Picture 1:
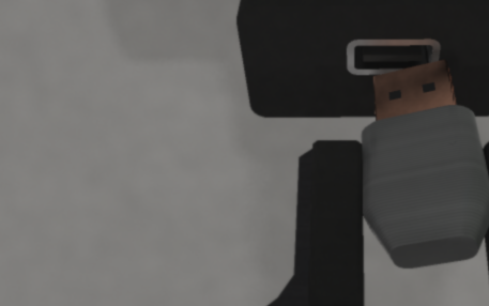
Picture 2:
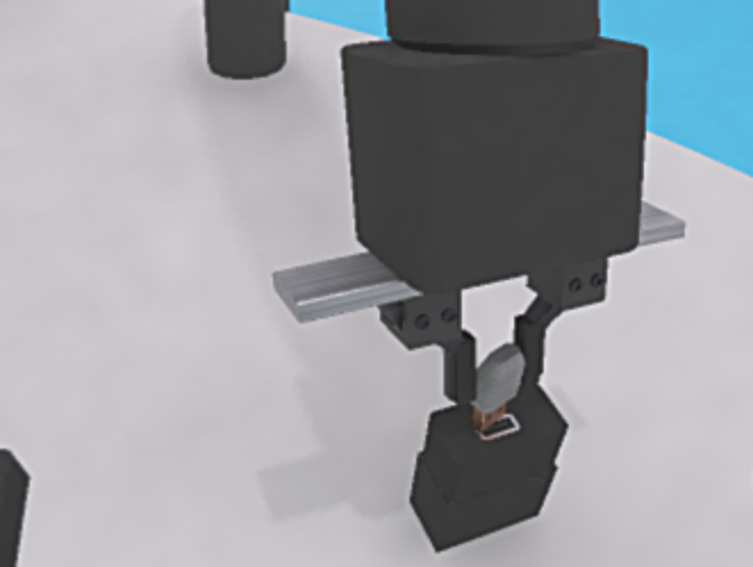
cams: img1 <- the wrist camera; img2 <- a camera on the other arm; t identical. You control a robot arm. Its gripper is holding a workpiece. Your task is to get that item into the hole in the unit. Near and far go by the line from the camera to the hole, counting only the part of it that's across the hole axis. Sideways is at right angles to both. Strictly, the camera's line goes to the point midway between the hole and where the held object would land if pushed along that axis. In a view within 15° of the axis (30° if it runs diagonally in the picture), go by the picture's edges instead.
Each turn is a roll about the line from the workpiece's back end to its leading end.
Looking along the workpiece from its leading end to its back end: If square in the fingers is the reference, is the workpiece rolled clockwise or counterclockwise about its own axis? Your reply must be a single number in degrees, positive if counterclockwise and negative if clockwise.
-18
